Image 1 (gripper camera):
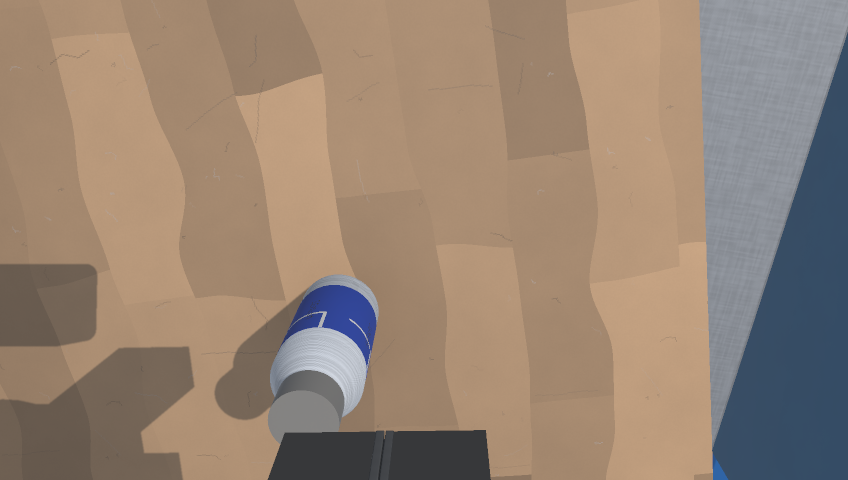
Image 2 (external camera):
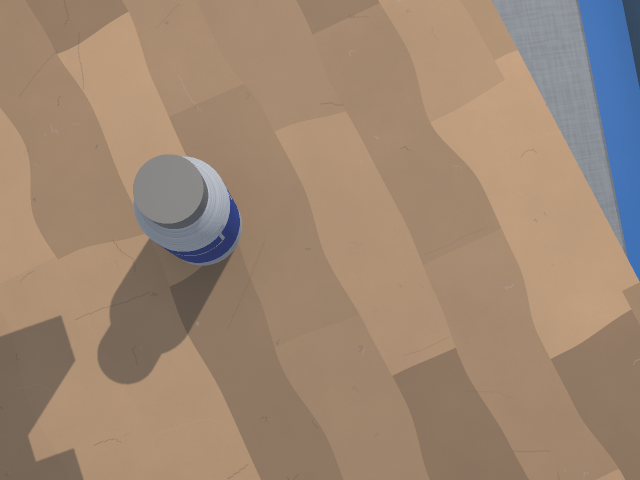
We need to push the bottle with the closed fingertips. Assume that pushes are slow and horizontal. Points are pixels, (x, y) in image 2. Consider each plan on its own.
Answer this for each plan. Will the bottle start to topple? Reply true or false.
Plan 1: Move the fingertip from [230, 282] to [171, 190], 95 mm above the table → true
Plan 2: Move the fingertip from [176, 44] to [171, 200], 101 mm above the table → true
